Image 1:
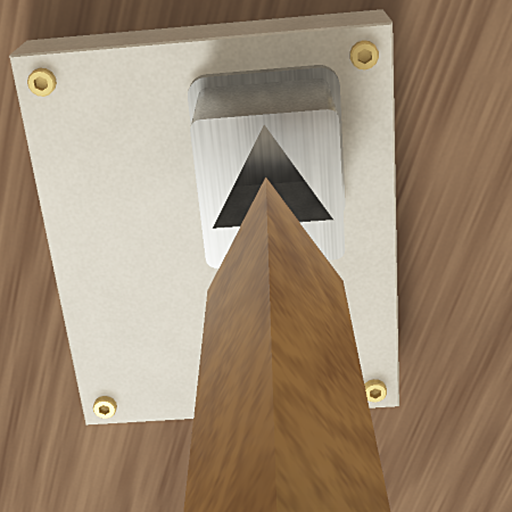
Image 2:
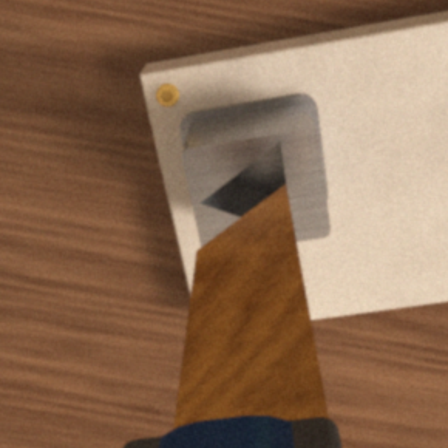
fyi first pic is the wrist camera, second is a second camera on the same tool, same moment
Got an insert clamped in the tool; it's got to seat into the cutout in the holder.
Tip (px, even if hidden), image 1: (271, 246)
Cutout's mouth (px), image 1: (269, 192)
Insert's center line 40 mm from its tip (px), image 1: (279, 435)
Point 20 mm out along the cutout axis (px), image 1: (271, 247)
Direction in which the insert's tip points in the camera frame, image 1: [0.02, -0.38, 0.92]
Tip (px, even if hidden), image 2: (260, 238)
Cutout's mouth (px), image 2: (257, 194)
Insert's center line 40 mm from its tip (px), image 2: (271, 388)
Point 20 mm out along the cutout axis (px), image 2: (261, 238)
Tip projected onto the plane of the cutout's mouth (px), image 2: (257, 194)
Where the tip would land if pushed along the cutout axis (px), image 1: (269, 192)
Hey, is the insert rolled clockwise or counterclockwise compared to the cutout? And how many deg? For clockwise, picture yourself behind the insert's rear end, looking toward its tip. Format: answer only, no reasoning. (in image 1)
0°
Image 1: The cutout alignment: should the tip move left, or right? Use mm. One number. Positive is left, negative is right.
0.0
